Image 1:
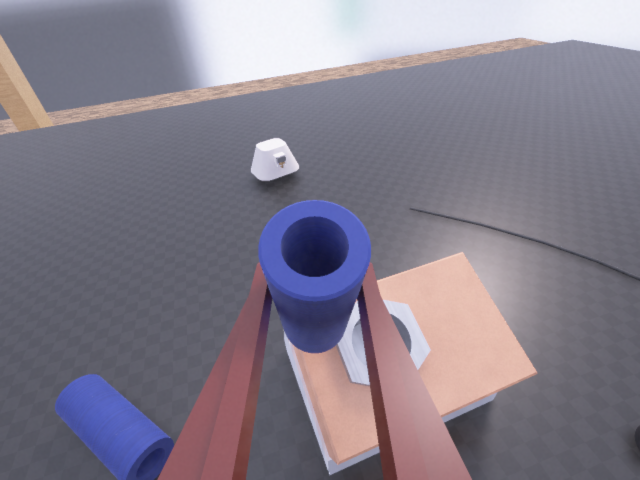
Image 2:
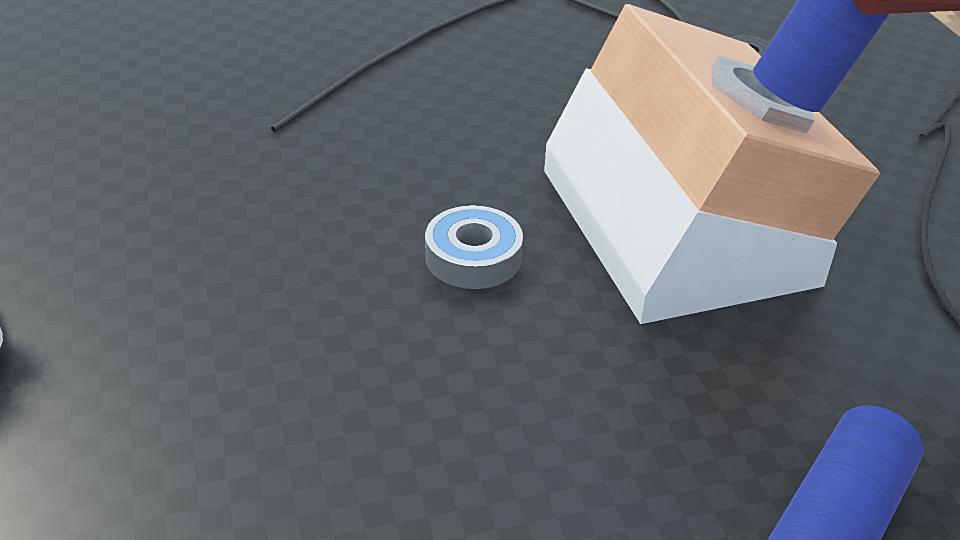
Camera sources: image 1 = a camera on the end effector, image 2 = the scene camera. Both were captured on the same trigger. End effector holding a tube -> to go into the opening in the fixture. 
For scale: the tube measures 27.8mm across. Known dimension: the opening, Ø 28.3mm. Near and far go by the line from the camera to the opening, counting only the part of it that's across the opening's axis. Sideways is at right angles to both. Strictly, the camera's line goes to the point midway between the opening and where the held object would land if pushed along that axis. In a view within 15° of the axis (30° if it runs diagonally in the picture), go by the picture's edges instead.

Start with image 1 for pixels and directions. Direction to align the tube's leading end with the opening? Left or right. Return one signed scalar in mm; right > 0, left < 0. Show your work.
Tip at (314, 320), opening at (381, 340)
Gap along the axis ≈ 11.4 mm
Pushed straight in, it lands at (313, 326)
Its miss has a component of 68.1 px left
Scale that way ≈ 2.12 px/mm
Offset = 68.1 / 2.12 = 32.1 mm
So: 32.1
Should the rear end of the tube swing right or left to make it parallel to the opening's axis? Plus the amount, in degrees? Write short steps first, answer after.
Tip at (314, 320)
50 mm back along its center line: (314, 279)
If it were straight, that would be at (326, 278)
The difference has a component of 11.4 px left
At about 3.26 px/mm, that's 11.4 / 3.26 = 3.5 mm
Its rear end leans asin(3.5 / 50) = 4° that way, so its tip points right
So: 4 degrees right
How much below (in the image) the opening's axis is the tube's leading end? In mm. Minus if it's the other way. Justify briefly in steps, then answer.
Tip at (314, 320), opening at (381, 340)
Gap along the axis ≈ 11.4 mm
Pushed straight in, it lands at (313, 326)
Its miss has a component of 12.7 px up in the image
Scale that way ≈ 2.16 px/mm
Offset = 12.7 / 2.16 = 5.9 mm
So: -5.9
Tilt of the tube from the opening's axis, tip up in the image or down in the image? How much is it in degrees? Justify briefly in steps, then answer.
Tip at (314, 320)
50 mm back along its center line: (314, 279)
If it were straight, that would be at (326, 278)
The difference has a component of 0.7 px down in the image
At about 3.06 px/mm, that's 0.7 / 3.06 = 0.2 mm
Its rear end leans asin(0.2 / 50) = 0° that way
So: 0 degrees
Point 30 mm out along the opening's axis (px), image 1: (400, 324)
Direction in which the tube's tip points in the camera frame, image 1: [0.00, 0.46, 0.89]
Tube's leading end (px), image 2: (787, 88)
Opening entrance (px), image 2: (765, 87)
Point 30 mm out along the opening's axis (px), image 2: (808, 17)
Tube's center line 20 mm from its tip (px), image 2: (820, 40)
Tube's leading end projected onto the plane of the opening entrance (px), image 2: (770, 115)
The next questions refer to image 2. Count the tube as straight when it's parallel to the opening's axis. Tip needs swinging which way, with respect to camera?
Toward the camera.
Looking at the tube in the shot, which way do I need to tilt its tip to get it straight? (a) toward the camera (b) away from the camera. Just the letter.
a
